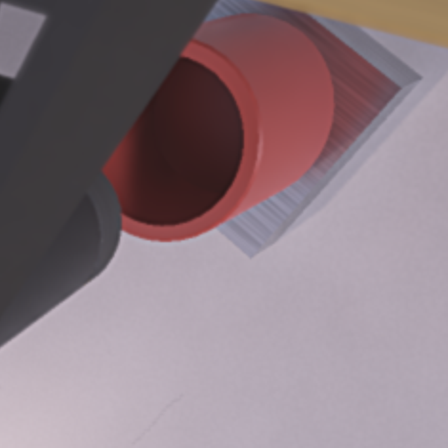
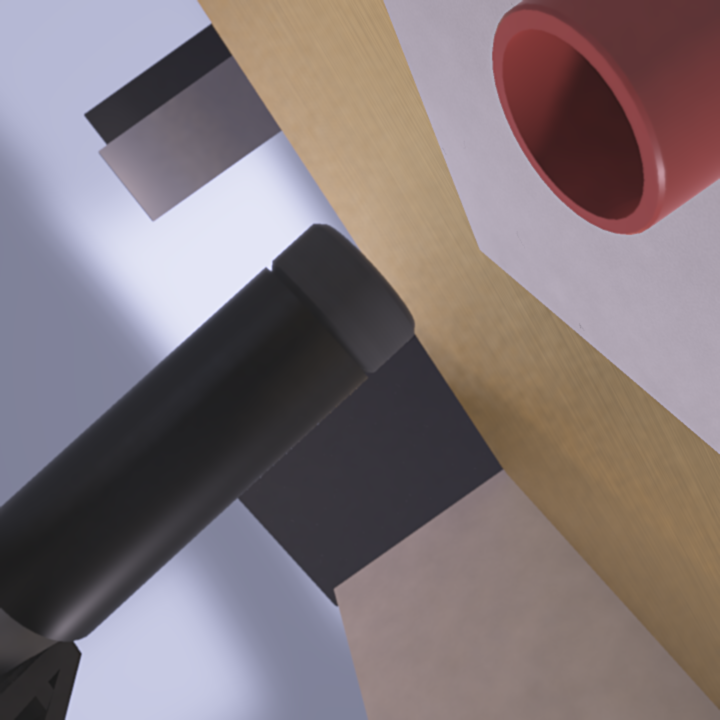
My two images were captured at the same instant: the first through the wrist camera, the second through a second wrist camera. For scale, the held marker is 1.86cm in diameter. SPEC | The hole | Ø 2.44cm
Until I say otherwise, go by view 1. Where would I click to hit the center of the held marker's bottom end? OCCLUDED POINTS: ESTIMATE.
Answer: (55, 219)
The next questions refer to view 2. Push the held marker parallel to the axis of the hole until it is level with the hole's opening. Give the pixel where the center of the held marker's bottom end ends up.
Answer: (552, 145)
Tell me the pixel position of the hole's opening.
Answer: (567, 131)
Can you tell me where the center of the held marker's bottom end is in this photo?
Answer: (369, 275)
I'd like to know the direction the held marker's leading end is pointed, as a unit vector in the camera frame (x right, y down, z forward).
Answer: [0.74, -0.68, 0.04]
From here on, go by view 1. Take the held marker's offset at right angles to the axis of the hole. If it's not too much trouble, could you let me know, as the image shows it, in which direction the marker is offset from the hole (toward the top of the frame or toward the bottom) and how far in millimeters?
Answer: Toward the bottom of the frame, 4 mm
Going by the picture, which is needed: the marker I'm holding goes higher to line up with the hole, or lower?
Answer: higher
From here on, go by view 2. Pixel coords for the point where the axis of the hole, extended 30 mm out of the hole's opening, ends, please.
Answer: (356, 280)
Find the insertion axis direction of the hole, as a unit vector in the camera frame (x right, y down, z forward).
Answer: [0.82, -0.58, -0.01]
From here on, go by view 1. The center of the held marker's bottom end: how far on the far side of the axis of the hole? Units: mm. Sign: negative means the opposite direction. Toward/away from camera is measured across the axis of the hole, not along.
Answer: 3
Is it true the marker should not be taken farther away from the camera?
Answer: Yes
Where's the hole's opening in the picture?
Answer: (160, 142)
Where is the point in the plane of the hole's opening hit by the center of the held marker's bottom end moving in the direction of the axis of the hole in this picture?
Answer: (149, 177)
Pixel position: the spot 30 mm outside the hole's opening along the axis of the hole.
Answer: (58, 184)
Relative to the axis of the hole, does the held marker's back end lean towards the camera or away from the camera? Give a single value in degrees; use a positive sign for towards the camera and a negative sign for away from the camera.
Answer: 7.3
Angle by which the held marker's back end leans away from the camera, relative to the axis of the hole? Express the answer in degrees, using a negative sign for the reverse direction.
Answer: -7.3
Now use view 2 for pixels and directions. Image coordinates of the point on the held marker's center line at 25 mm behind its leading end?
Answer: (220, 411)
